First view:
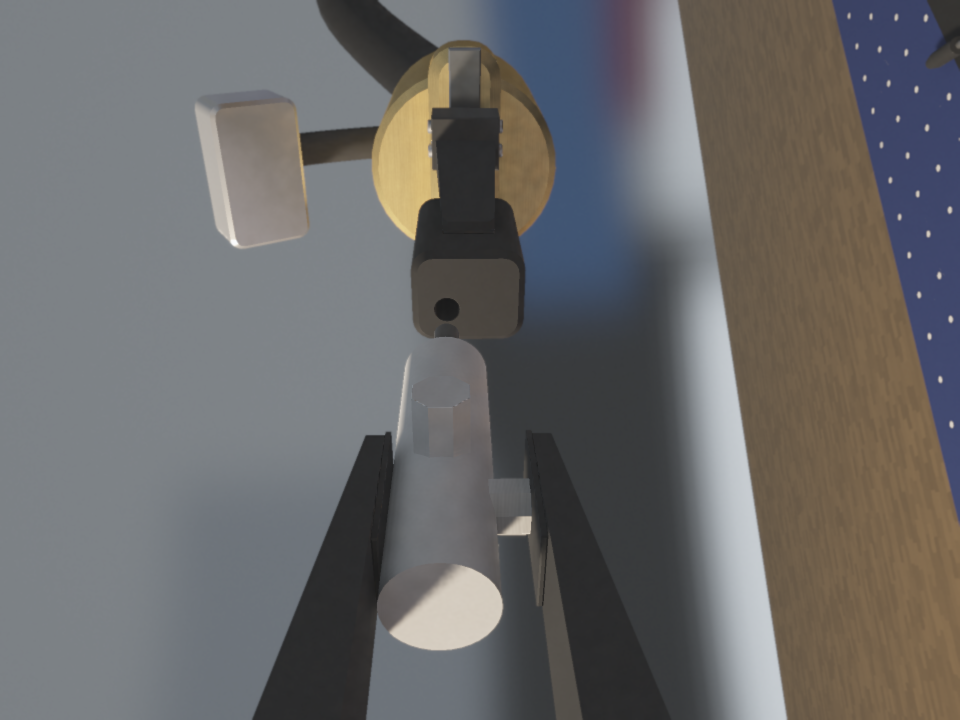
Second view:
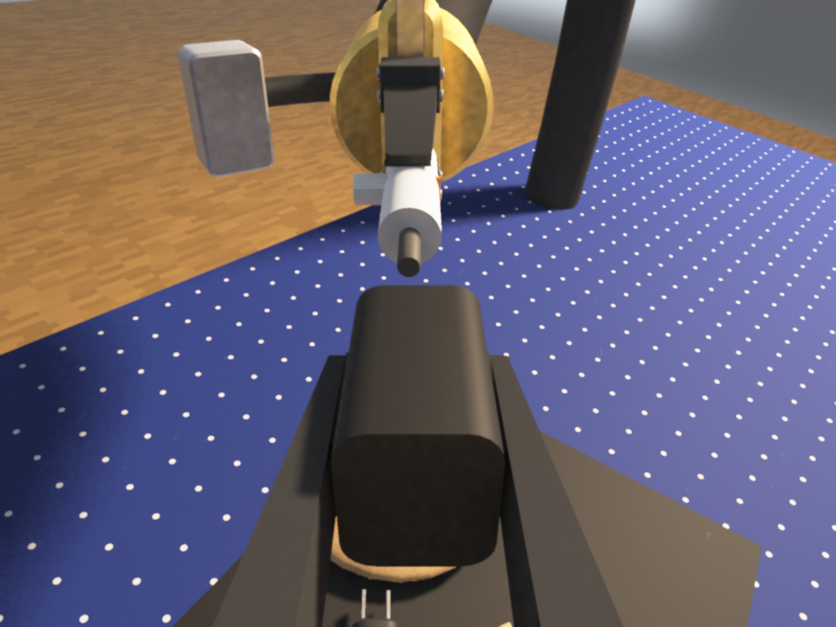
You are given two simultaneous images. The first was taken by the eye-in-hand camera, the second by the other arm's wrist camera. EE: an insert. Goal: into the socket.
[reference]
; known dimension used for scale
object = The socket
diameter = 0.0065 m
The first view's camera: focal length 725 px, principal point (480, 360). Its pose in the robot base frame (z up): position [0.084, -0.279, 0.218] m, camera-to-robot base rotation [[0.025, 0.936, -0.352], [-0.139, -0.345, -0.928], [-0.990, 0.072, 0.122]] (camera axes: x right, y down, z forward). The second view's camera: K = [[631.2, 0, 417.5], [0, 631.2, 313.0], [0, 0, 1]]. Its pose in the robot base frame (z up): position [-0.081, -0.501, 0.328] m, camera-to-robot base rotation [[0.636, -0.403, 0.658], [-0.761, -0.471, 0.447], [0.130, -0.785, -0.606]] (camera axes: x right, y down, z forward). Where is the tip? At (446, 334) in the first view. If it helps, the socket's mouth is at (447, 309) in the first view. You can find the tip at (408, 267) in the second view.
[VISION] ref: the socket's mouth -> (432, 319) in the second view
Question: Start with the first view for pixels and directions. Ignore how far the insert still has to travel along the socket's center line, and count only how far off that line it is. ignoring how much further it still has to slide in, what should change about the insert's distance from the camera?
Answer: make it farther

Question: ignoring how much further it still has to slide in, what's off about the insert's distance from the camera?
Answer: it's too close

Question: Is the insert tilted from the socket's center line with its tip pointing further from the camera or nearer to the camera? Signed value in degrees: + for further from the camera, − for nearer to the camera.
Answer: 0
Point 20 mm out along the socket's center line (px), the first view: (446, 347)
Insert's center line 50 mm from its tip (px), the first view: (443, 476)
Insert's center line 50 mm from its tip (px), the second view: (411, 190)
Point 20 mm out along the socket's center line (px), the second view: (430, 273)
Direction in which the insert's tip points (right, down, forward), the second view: [0.00, 0.53, -0.85]
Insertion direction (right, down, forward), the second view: [0.00, 0.53, -0.85]
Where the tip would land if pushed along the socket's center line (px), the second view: (407, 320)
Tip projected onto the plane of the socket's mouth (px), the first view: (447, 290)
